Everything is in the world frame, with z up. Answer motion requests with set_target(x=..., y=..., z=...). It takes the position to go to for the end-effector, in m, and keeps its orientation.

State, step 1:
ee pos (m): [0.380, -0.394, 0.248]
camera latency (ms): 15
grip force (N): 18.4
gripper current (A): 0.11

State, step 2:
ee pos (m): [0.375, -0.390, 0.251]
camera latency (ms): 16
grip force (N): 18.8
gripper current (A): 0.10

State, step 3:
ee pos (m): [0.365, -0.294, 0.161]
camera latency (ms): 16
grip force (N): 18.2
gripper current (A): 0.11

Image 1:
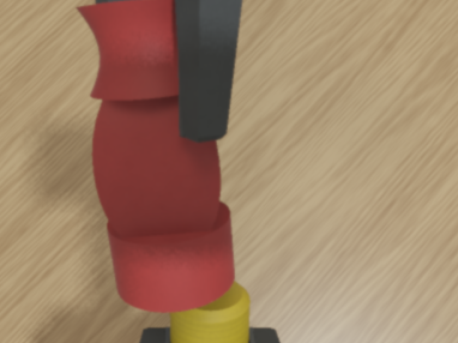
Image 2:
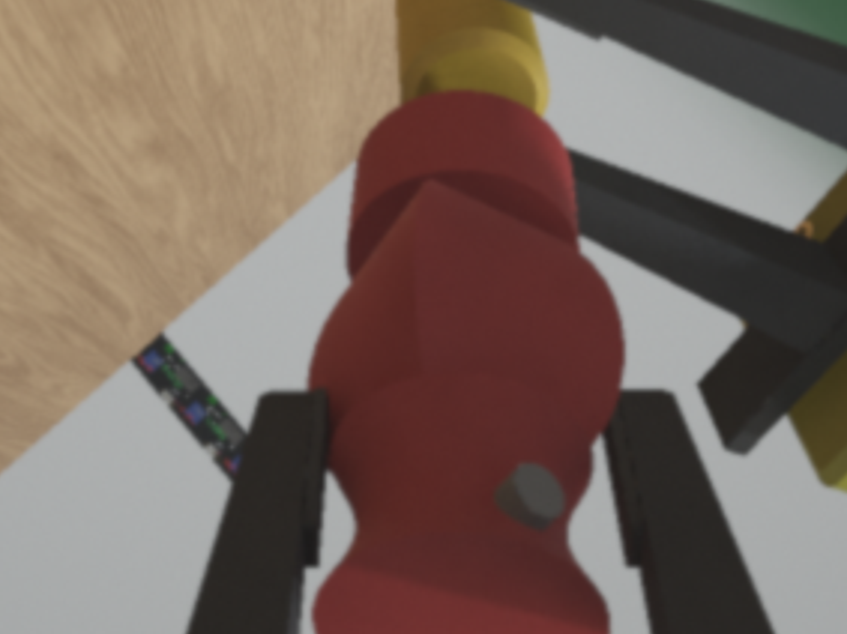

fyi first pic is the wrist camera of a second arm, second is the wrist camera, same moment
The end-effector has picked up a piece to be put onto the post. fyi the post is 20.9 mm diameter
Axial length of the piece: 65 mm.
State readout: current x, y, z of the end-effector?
[0.365, -0.294, 0.161]

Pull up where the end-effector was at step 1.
[0.380, -0.394, 0.248]

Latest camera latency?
16 ms
